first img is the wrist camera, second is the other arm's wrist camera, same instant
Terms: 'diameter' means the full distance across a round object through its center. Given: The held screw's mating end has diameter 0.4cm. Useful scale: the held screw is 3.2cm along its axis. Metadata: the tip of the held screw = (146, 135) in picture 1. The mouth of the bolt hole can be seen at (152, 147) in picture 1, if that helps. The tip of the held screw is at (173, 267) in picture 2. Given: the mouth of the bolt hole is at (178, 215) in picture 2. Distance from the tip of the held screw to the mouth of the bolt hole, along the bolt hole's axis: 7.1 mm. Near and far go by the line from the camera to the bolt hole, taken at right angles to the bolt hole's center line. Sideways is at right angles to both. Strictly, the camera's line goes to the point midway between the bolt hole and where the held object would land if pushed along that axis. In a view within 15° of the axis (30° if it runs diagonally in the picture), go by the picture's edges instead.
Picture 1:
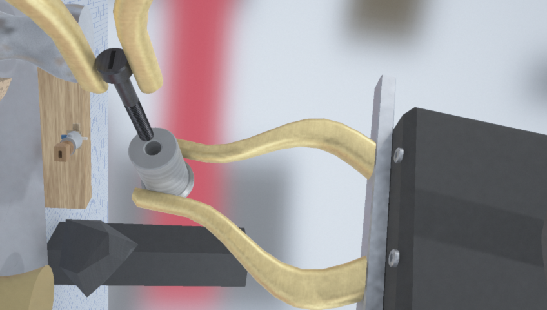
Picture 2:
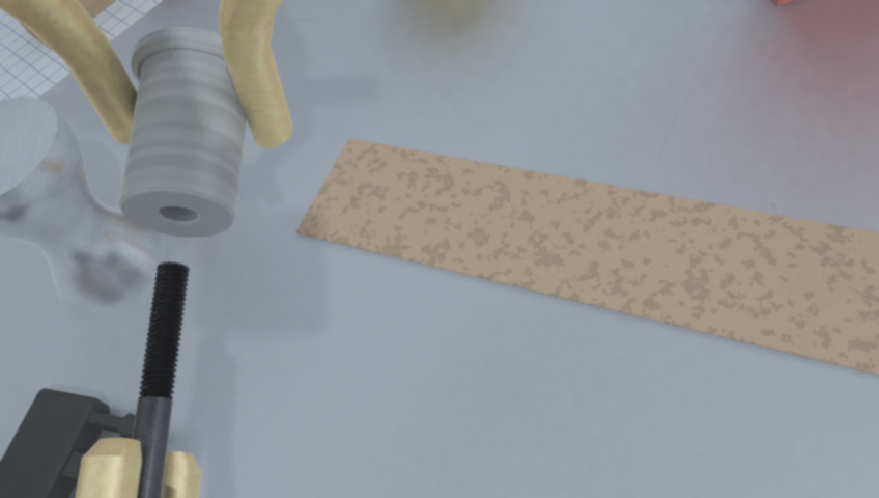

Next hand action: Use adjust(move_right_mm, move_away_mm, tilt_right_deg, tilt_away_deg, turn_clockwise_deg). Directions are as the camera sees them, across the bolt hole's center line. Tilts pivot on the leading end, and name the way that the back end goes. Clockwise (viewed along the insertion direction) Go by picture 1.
adjust(0.1, 0.3, 0, 0, 0)
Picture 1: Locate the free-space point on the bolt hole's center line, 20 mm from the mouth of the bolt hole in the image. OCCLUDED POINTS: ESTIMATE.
(134, 108)
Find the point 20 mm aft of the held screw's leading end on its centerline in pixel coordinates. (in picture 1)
(126, 92)
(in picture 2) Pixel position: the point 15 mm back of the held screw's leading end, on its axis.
(157, 386)
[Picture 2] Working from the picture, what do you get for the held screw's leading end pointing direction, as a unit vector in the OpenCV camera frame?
[-0.02, -0.92, 0.39]
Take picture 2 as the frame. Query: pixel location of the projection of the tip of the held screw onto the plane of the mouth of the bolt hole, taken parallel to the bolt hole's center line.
(180, 215)
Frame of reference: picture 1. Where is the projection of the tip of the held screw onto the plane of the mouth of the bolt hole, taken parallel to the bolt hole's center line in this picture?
(152, 148)
